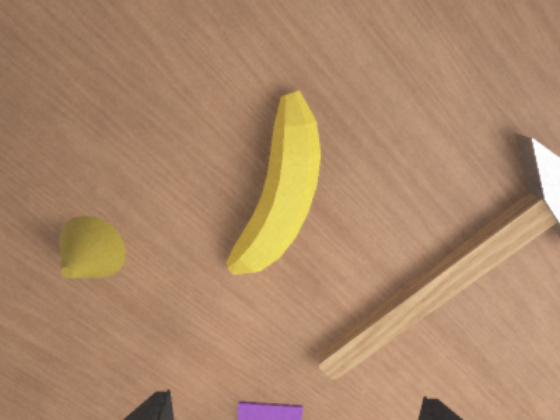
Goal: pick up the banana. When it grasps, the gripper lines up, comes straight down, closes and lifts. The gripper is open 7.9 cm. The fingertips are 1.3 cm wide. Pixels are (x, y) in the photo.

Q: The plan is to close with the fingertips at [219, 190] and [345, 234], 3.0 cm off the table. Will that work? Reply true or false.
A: false
